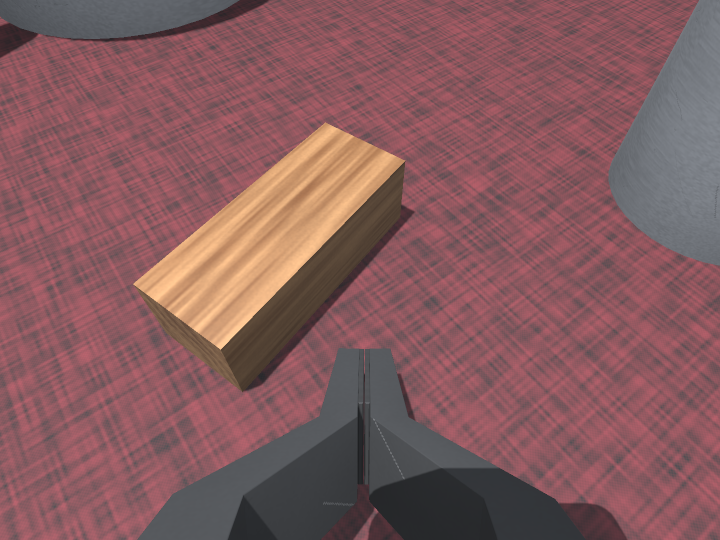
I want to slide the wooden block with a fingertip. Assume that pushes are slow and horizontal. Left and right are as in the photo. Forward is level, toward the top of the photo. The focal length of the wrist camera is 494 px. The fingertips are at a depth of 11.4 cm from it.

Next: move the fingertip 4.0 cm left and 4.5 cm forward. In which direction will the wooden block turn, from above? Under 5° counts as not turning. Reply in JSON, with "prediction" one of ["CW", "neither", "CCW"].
{"prediction": "CW"}

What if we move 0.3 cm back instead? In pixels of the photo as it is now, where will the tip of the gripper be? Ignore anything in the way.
(364, 396)

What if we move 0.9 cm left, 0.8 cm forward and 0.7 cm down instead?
(326, 366)
